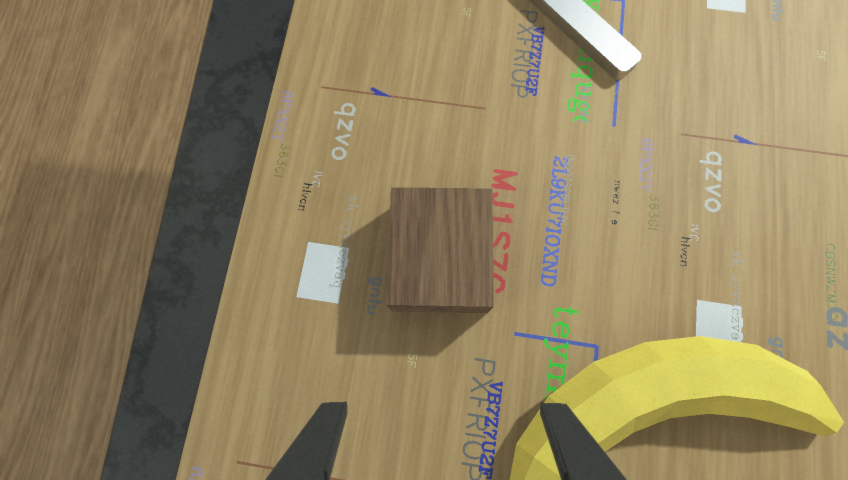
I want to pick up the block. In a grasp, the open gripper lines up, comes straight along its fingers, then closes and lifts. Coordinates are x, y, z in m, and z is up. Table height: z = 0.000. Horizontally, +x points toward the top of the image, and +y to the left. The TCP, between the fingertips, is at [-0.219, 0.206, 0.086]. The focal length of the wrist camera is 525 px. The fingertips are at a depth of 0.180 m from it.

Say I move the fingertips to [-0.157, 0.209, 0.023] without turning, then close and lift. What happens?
It's held firmly, and lifts cleanly.

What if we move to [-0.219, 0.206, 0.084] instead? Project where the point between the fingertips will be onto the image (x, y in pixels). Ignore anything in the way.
[443, 406]

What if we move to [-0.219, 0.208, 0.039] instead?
[436, 400]

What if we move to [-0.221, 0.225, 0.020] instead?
[401, 402]

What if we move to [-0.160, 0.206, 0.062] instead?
[441, 255]
